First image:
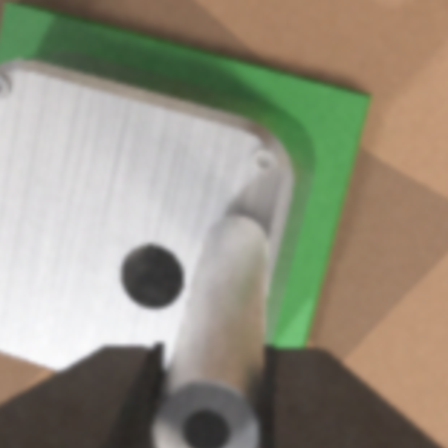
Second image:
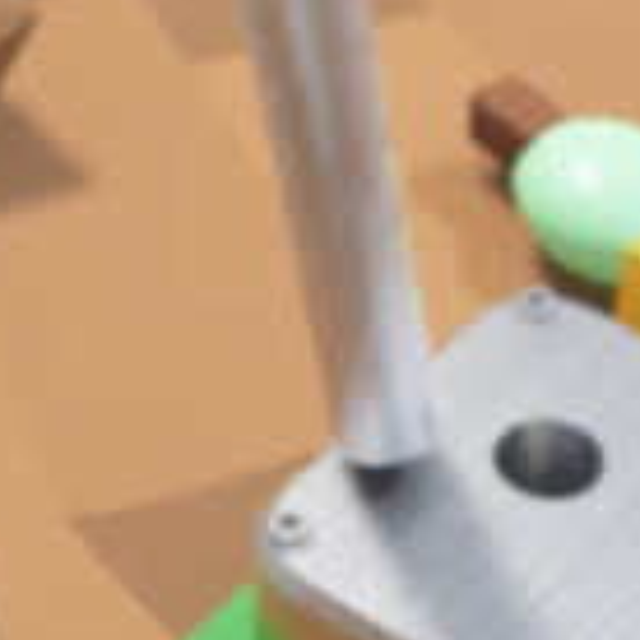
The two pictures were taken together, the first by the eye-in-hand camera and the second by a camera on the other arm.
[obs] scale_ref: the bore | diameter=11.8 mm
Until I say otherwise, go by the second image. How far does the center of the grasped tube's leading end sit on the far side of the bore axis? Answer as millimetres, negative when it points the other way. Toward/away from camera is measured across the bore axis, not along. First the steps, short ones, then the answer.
The second image: tip at (386, 428), bore at (548, 459)
The first image: tip at (234, 248), bore at (152, 277)
Let g be the gap along the axis, d the offset away from the second image's camera, and s the offset to the right in the second image
s ≈ -16.7 mm
In the second image it looks 0.8 mm out along the axis: 0.7 g + 0.71 d + 0.03 s = 0.8
In the first image it looks 4.6 mm across the axis (down is positive): 0.93 d - 0.36 s = 4.6
Solving: g = 3.4 mm, d = -1.5 mm
Answer: -1.5
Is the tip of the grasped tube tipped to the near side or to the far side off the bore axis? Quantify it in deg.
3 degrees to the near side
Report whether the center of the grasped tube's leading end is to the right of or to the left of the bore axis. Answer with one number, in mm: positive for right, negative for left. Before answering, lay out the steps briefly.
Tip at (386, 428), bore at (548, 459)
Gap along the axis ≈ 3.5 mm
Pushed straight in, it lands at (384, 453)
Its miss has a component of 163.5 px left
Scale that way ≈ 9.8 px/mm
Offset = 163.5 / 9.8 = 16.7 mm
Answer: -16.7
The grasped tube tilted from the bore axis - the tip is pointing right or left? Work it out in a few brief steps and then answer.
Tip at (386, 428)
30 mm back along its center line: (338, 181)
If it were straight, that would be at (402, 194)
The difference has a component of 65.6 px left
At about 10.94 px/mm, that's 65.6 / 10.94 = 6.0 mm
Its tail end leans asin(6.0 / 30) = 12° that way, so its tip points right
Answer: Right
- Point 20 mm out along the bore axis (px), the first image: (114, 306)
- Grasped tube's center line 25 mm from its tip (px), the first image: (229, 284)
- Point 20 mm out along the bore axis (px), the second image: (569, 312)
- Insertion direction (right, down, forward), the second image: [-0.07, 0.63, 0.77]
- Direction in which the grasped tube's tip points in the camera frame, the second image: [0.13, 0.68, 0.72]
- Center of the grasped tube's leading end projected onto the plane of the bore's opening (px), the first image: (240, 243)
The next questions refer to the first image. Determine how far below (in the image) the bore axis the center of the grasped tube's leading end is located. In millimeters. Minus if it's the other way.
-6.8
